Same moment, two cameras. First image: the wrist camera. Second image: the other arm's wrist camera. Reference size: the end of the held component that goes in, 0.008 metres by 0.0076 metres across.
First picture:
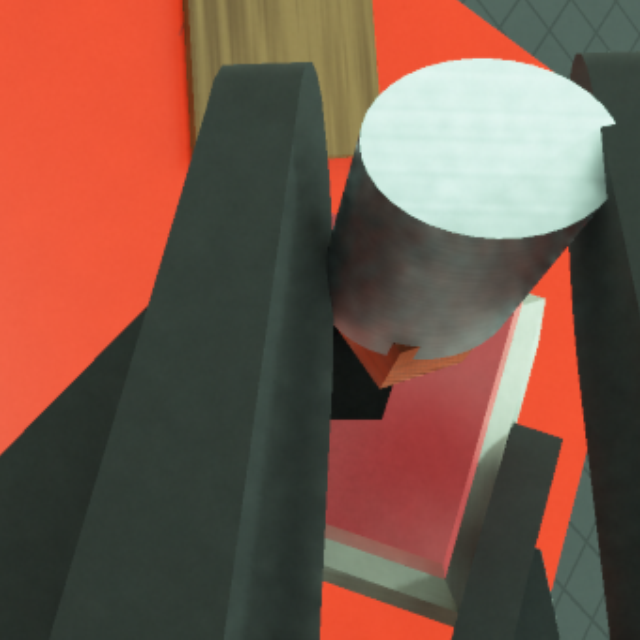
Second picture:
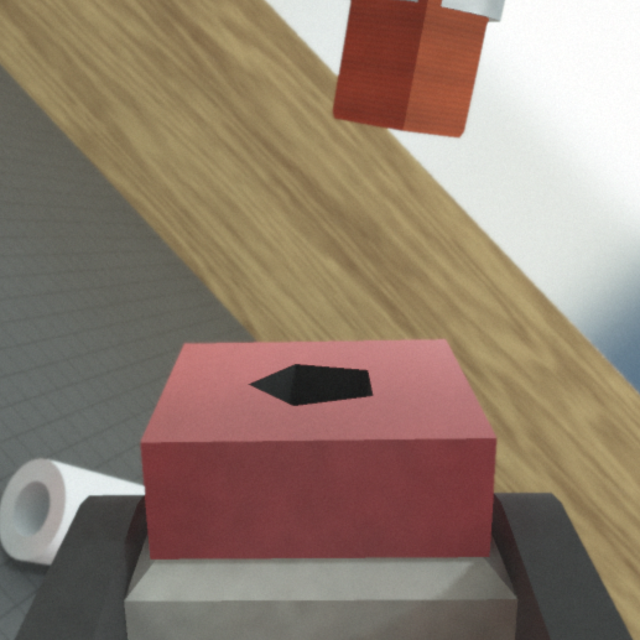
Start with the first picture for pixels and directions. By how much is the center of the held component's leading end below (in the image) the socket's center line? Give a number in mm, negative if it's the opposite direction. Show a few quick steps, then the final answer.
Tip at x=401, y=318, socket at x=342, y=363
Gap along the axis ≈ 16.6 mm
Pushed straight in, it lands at x=411, y=389
Its miss has a component of 27.0 px down in the image
Scale that way ≈ 14.83 px/mm
Offset = 27.0 / 14.83 = 1.8 mm
=> 1.8
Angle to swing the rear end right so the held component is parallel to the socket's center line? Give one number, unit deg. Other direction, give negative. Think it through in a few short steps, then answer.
Tip at x=401, y=318
20 mm back along its center line: x=457, y=212
If it were straight, that would be at x=382, y=188
The difference has a component of 74.9 px right
At about 22.34 px/mm, that's 74.9 / 22.34 = 3.4 mm
Its rear end leans asin(3.4 / 20) = 10° that way, so its tip points left
=> -10
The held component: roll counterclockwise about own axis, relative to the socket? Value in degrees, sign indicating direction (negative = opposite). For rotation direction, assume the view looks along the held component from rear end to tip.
19
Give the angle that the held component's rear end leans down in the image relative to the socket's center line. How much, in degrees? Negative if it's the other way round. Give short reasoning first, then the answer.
Tip at x=401, y=318
20 mm back along its center line: x=457, y=212
If it were straight, that would be at x=382, y=188
The difference has a component of 22.6 px down in the image
At about 21.16 px/mm, that's 22.6 / 21.16 = 1.1 mm
Its rear end leans asin(1.1 / 20) = 3° that way, so its tip points up in the image
=> 3
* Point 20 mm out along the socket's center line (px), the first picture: x=314, y=269
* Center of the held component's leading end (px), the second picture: x=394, y=127
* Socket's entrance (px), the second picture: x=315, y=383
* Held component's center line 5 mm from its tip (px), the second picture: x=411, y=40
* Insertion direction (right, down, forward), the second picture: [0.03, 0.94, 0.35]
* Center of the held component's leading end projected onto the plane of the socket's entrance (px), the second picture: x=390, y=383
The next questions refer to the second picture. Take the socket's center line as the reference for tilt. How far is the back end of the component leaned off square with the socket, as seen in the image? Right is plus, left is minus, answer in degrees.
10°
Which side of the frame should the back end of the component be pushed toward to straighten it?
Left
